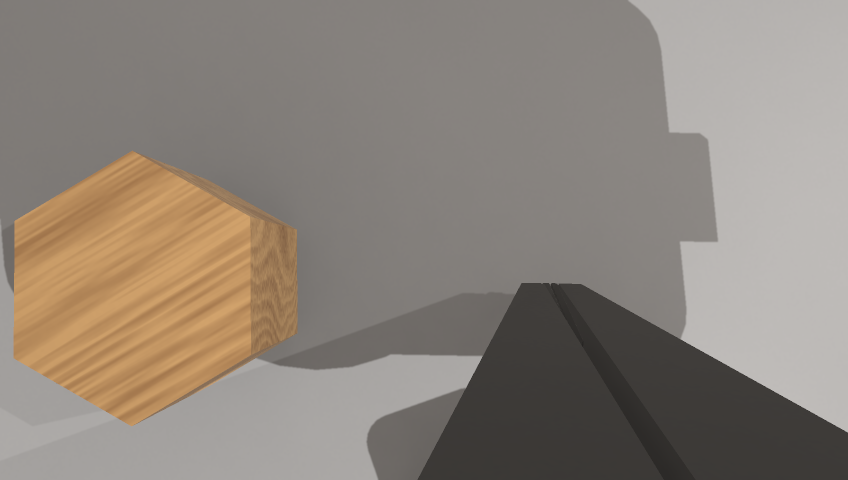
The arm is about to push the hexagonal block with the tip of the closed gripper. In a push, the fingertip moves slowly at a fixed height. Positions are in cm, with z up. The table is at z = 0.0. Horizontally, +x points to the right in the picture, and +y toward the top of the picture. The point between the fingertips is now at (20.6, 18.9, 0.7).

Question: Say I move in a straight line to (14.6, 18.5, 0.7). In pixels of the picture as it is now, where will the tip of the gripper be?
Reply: (213, 336)

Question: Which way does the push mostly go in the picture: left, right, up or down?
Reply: left

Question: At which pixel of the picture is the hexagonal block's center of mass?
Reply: (175, 284)

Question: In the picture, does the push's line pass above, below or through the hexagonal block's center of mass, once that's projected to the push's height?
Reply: Below it

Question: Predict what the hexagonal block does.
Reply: It slides, and turns clockwise by about 40° (seen from above).
